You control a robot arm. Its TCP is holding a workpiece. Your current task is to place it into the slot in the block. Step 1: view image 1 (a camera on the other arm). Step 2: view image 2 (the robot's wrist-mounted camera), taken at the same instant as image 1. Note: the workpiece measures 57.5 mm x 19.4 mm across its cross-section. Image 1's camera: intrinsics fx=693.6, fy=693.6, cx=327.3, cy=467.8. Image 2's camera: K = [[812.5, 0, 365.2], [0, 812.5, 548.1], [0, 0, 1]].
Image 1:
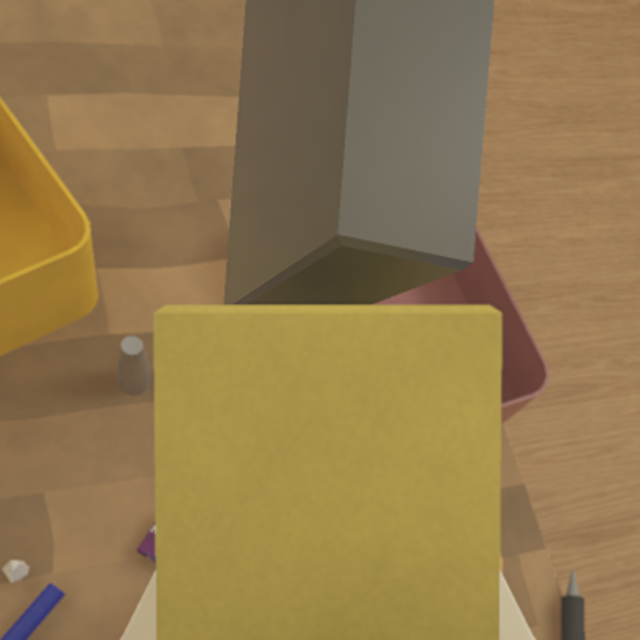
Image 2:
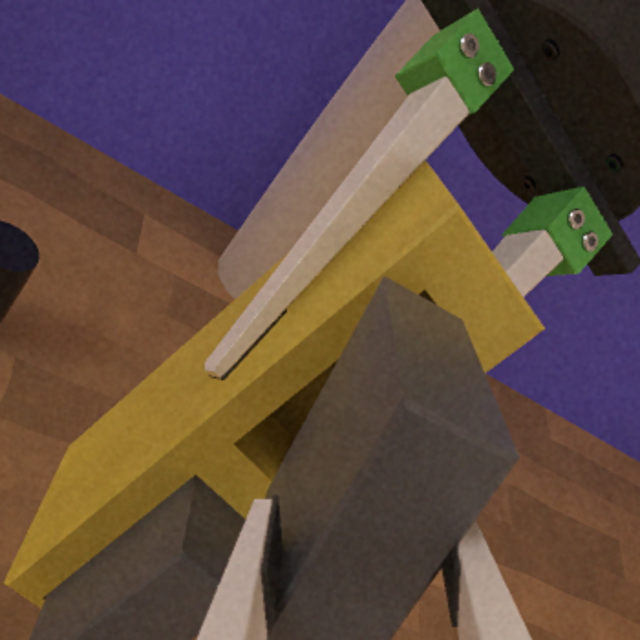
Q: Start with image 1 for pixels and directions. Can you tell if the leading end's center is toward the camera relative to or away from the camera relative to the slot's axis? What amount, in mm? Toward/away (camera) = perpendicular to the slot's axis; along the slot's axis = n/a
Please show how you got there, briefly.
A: Image 1: leading end at [322, 297], slot at [314, 358]
Image 2: leading end at [358, 408], slot at [352, 401]
Let g be the gap along the axis, d the offset away from image 1's camera, and s the offset to the right in image 1
s ≈ 1.4 mm
In image 1 it looks 10.0 mm out along the axis: 0.99 g - 0.12 d = 10.0
In image 2 it looks 1.2 mm across the axis (right is positive): -0.84 d - 0.54 s = 1.2
Solving: g = 9.8 mm, d = -2.3 mm
Answer: toward, 2.3 mm

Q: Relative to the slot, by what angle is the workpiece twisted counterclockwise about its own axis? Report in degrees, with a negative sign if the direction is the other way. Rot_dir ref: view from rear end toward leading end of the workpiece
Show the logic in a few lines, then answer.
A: Across its leading end, its midline runs from [272, 288] to [370, 305]
Matched to the slot, that would run from [269, 293] to [375, 301]
So it's rolled about 22° counterclockwise
Answer: 22

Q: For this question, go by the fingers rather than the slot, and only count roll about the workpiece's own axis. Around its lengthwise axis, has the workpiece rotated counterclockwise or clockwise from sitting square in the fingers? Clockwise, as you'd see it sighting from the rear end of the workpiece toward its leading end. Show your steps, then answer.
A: Across its leading end, its midline runs from [272, 288] to [370, 305]
Square in the fingers, that would run from [287, 284] to [353, 308]
So it's rolled about 30° clockwise
Answer: clockwise

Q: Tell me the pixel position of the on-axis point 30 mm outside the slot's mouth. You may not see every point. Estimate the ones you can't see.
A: [314, 177]

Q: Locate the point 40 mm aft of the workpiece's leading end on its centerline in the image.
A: [341, 50]

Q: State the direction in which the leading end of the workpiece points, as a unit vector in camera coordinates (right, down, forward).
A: [-0.08, 1.00, 0.02]

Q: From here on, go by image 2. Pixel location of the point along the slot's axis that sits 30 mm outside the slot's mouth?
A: [361, 461]

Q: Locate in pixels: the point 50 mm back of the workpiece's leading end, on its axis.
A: [362, 517]

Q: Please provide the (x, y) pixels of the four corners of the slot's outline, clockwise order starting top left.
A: [233, 444], [425, 289], [476, 356], [289, 498]

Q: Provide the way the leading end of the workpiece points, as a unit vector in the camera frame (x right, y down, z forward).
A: [-0.02, -0.53, 0.85]

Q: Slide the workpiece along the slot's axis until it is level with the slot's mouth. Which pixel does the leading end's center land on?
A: [356, 391]

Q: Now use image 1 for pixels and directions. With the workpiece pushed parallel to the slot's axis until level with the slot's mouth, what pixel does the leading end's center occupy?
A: [322, 356]

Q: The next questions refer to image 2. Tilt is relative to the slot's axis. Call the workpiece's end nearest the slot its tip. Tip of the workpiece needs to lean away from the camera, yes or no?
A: No

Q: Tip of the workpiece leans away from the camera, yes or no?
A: Yes

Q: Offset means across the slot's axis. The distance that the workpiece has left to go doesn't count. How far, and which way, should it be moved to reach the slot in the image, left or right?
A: 1.3 mm left

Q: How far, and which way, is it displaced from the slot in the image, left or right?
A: 1.3 mm right
